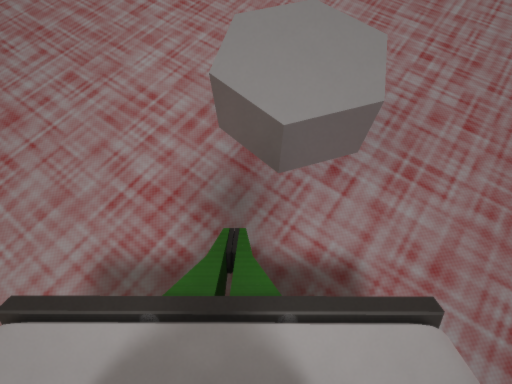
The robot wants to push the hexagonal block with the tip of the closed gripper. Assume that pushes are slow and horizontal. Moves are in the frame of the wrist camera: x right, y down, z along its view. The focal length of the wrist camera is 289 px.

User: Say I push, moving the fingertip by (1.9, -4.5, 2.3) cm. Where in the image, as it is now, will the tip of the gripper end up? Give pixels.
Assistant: (276, 140)

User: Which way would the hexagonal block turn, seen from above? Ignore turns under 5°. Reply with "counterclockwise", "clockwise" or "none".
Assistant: none
